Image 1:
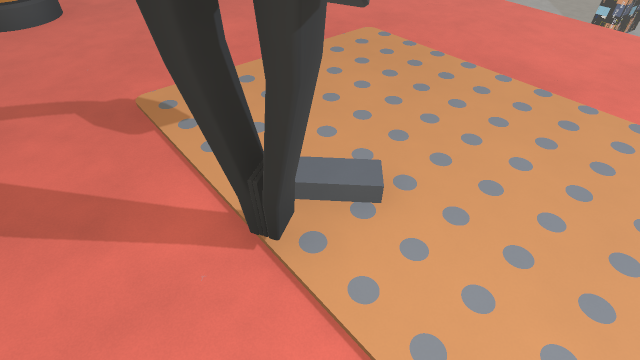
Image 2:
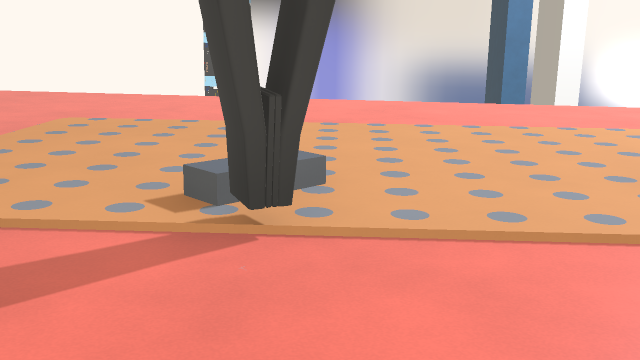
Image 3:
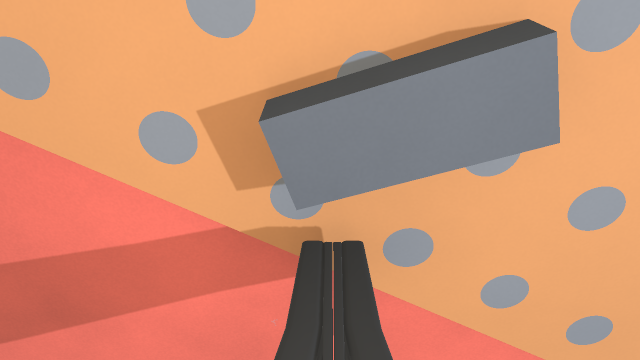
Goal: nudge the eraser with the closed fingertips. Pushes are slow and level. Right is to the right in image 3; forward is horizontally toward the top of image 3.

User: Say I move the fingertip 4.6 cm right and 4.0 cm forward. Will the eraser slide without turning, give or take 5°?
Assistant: No
